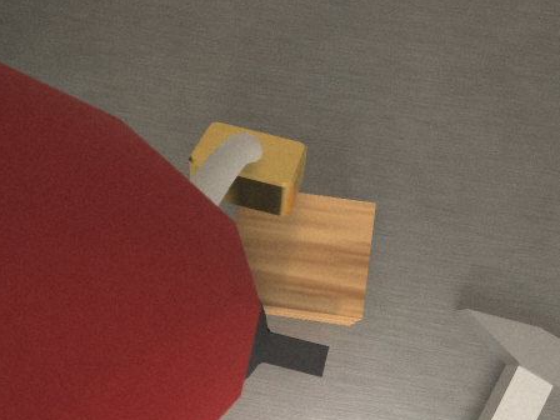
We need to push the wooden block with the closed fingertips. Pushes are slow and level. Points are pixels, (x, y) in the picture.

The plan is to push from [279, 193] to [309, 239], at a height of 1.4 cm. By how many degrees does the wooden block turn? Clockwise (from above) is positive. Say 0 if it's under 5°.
6
